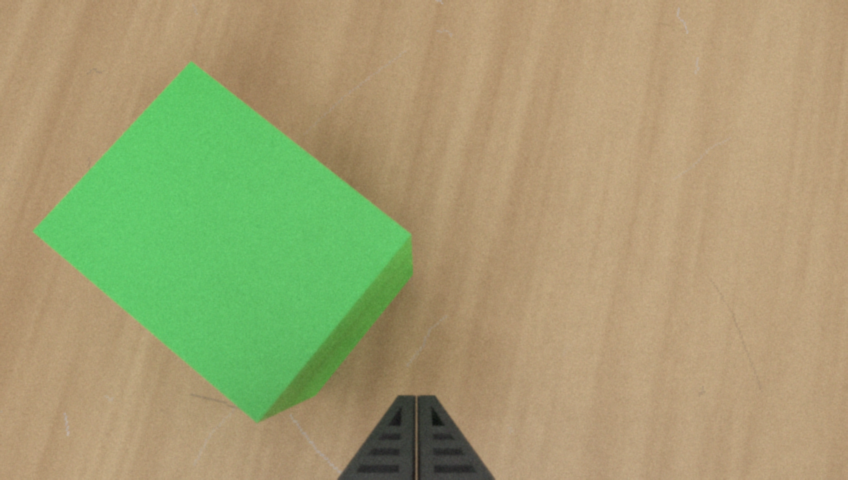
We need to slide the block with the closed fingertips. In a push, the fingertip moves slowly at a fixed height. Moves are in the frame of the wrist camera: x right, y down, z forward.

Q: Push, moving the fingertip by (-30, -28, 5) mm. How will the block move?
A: It slides along with almost no turn.
